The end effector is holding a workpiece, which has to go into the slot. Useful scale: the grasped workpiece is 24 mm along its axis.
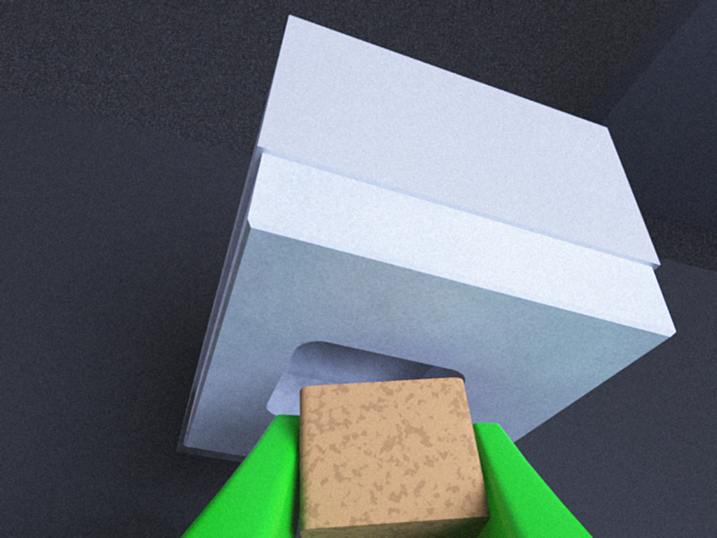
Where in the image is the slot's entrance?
(360,395)
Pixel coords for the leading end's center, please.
(379,416)
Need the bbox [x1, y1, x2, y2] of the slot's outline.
[262, 336, 474, 439]
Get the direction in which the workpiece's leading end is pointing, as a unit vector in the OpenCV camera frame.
[-0.07, -0.78, 0.62]
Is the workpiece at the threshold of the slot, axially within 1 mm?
no
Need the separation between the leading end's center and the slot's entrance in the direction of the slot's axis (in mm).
8.4 mm
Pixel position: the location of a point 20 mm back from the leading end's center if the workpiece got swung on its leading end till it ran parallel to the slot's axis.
(377,522)
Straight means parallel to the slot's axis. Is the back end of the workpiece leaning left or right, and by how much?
Right, 6°
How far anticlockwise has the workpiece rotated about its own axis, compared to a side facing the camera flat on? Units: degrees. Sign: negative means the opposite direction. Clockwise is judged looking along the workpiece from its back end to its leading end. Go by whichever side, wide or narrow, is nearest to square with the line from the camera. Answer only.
-5
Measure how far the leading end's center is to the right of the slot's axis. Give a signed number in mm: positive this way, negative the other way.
4.0
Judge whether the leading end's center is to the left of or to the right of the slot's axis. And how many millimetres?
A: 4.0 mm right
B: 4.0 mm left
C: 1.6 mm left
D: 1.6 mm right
A
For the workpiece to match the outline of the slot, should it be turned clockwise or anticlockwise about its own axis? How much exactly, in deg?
clockwise, 19°
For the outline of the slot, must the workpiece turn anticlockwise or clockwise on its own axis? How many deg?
clockwise, 19°
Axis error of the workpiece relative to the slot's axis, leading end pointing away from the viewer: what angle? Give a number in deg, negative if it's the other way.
-1
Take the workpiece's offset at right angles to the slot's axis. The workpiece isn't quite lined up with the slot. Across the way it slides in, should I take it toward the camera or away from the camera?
away
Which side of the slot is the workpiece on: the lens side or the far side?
the lens side
